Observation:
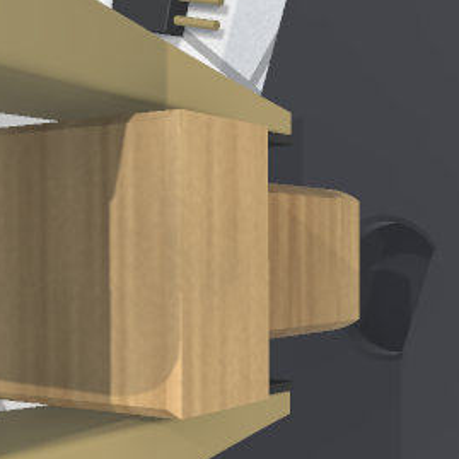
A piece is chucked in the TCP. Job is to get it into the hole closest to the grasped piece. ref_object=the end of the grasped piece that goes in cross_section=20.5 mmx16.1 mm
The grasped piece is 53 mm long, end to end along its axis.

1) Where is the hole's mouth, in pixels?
[382, 288]

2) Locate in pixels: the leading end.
[327, 259]

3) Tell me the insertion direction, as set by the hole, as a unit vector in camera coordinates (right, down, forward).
[0.57, 0.00, 0.82]

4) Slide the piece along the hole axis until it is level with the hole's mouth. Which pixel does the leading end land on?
[374, 260]

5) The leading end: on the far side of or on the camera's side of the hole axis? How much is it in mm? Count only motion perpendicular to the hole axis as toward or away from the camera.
Far side, 1.3 mm

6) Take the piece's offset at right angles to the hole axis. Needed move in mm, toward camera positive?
1.3 mm

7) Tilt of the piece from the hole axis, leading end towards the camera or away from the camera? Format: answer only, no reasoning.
Away

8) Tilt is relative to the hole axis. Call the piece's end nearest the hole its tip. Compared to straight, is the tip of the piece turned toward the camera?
No

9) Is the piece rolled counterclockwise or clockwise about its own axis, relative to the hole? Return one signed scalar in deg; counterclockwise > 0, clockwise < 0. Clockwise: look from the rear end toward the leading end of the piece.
19

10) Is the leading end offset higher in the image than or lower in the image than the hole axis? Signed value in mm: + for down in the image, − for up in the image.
-4.4

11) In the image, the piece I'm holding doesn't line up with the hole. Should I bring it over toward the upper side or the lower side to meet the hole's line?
lower
